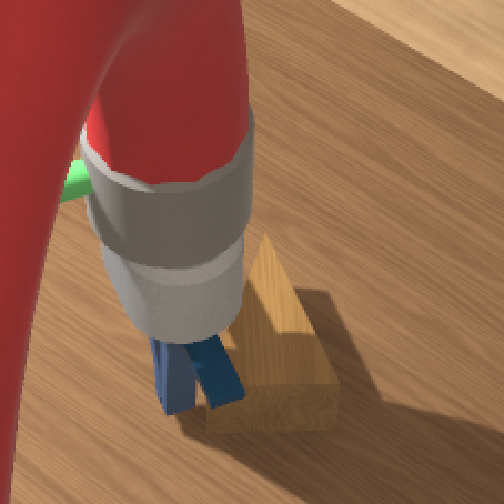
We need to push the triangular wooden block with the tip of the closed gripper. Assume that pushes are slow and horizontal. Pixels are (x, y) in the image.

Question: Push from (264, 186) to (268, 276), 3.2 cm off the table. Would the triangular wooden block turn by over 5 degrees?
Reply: No.

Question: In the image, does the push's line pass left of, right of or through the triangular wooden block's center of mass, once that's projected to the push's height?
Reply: Through it

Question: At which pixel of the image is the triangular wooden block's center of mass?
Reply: (269, 356)

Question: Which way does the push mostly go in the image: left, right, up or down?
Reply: down
